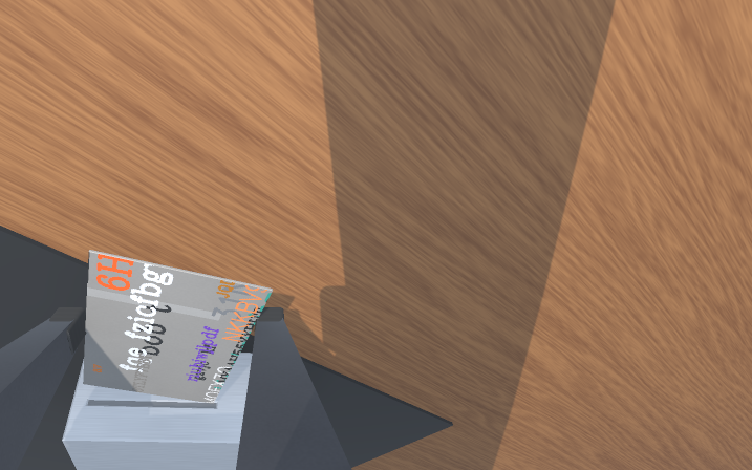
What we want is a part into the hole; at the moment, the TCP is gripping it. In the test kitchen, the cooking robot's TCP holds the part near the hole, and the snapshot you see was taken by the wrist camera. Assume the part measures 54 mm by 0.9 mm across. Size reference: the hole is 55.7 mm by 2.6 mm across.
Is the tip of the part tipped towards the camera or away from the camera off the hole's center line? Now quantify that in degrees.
Away, 6°

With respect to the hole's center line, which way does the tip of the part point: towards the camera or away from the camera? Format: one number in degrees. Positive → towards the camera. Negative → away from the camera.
-6

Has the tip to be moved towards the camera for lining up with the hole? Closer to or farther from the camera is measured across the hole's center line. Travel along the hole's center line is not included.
No

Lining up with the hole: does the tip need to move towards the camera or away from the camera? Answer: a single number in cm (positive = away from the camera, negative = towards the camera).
+0.19

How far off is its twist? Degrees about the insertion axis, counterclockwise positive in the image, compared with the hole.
-2

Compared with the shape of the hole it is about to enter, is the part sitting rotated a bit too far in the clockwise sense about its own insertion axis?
Yes

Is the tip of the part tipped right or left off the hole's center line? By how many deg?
Left, 10°

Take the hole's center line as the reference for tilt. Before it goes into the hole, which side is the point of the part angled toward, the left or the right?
It's angled toward the left.

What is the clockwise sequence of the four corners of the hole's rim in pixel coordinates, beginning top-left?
[88, 399], [216, 402], [216, 407], [87, 404]

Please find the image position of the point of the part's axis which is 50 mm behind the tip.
[167, 333]

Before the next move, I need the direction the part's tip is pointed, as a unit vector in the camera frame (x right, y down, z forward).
[-0.32, 0.59, 0.74]

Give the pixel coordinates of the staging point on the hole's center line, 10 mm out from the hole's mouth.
[151, 392]

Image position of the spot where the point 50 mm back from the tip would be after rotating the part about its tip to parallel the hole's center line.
[139, 324]

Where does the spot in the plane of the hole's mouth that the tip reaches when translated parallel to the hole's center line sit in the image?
[152, 407]

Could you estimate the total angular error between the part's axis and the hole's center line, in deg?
12°
